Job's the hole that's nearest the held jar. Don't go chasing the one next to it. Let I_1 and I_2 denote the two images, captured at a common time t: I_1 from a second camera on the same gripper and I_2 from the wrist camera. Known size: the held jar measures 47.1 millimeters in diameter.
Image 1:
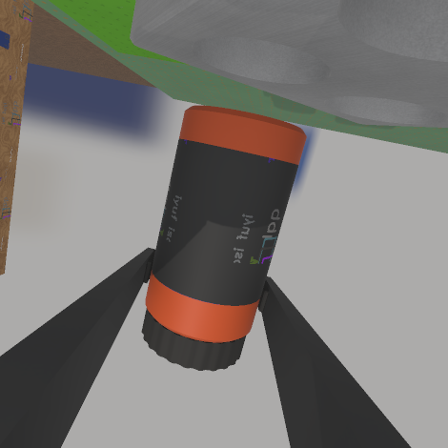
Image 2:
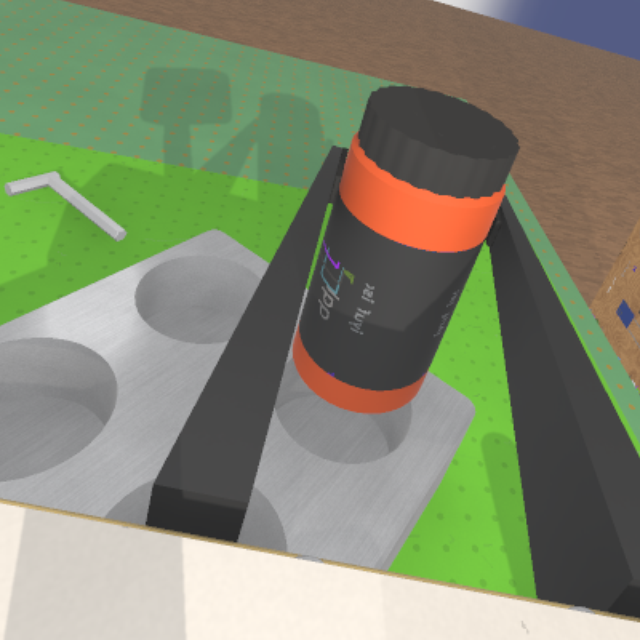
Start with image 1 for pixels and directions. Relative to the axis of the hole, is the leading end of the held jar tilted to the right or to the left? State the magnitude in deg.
left, 0.1 degrees
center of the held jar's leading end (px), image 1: (245, 119)
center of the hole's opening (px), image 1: (258, 63)
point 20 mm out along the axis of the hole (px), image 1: (245, 118)
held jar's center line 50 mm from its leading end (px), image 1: (215, 242)
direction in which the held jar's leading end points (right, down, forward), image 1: [0.21, -0.95, -0.22]
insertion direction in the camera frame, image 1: [0.22, -0.95, -0.22]
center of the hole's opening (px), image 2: (344, 398)
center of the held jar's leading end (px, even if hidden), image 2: (358, 360)
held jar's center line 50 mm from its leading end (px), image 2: (399, 246)
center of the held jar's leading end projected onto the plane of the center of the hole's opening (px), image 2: (343, 400)
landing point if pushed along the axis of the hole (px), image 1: (259, 63)
